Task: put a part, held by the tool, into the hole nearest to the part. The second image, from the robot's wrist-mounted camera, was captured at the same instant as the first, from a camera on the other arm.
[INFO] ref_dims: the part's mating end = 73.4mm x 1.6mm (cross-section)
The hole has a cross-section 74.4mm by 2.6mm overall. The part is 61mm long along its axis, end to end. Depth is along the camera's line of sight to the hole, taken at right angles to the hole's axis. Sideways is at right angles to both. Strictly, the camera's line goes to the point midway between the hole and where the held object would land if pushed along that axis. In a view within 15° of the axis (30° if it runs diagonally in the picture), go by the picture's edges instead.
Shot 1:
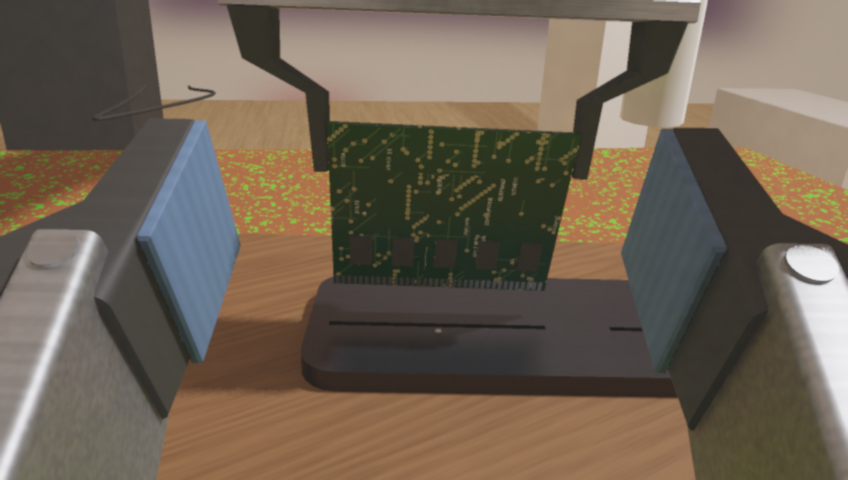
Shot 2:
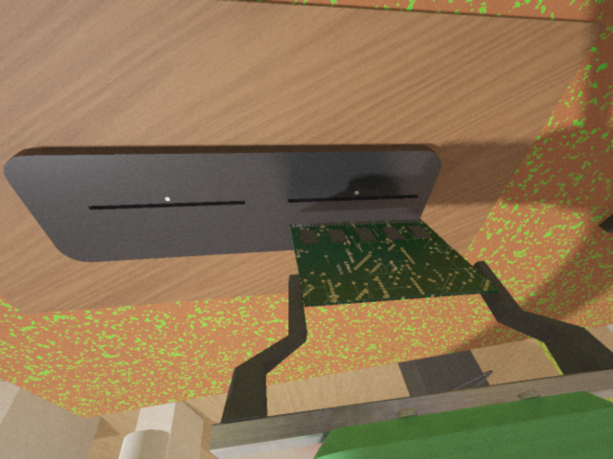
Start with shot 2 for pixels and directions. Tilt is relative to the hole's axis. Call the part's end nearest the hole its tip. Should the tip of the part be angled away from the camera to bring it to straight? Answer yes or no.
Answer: no

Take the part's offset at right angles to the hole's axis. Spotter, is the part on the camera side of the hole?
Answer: No

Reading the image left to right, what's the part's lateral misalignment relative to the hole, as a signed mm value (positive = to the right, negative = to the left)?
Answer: -4.2 mm

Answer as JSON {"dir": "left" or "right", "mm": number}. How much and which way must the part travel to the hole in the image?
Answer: {"dir": "right", "mm": 4.2}

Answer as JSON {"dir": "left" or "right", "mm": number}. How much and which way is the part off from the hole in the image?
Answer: {"dir": "left", "mm": 4.2}

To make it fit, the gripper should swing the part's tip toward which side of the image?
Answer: Right

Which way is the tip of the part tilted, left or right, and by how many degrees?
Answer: Left, 6 degrees

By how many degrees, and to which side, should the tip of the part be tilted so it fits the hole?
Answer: 6° to the right
